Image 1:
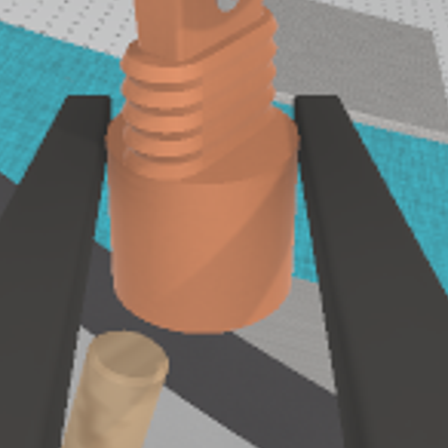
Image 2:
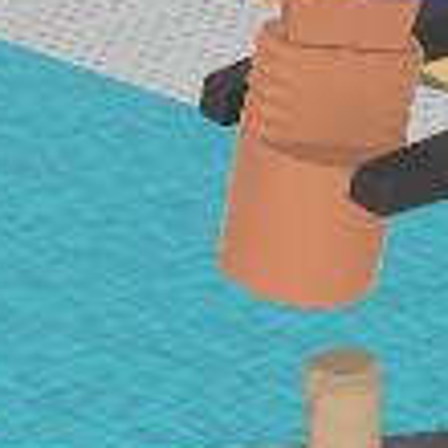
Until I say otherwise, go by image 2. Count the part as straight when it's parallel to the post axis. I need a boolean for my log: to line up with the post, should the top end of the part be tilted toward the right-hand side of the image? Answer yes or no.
no
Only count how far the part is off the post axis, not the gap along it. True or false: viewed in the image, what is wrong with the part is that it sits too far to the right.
False
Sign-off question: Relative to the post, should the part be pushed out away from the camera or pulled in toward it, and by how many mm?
In toward the camera, 2.0 mm
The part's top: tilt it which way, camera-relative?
Away from the camera.
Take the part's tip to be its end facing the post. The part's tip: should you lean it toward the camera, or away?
toward
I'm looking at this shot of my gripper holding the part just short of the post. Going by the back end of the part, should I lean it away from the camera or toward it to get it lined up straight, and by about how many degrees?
Away from the camera, 9°
